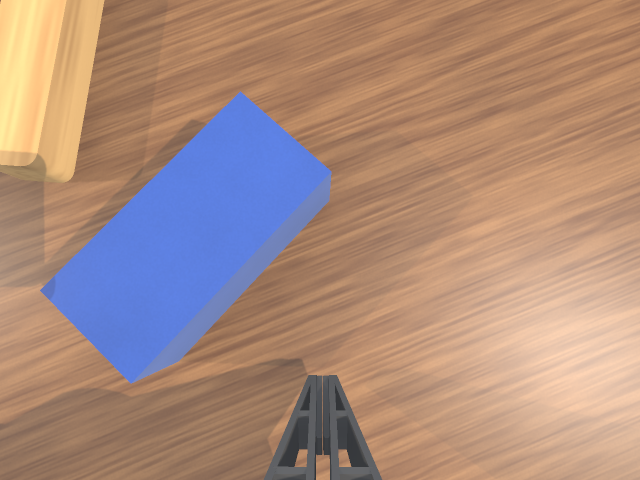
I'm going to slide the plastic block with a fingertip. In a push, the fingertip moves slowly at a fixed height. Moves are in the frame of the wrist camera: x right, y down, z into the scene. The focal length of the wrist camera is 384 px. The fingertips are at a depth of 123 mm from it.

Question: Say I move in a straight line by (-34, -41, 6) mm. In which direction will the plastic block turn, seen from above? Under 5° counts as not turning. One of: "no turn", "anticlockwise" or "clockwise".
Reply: no turn

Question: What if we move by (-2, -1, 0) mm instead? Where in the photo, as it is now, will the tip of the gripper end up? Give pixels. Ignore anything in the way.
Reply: (316, 381)

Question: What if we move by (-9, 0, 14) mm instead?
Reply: (297, 369)

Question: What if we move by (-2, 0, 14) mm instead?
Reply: (317, 369)

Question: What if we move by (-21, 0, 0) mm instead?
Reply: (258, 383)

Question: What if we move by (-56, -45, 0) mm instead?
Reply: (148, 242)
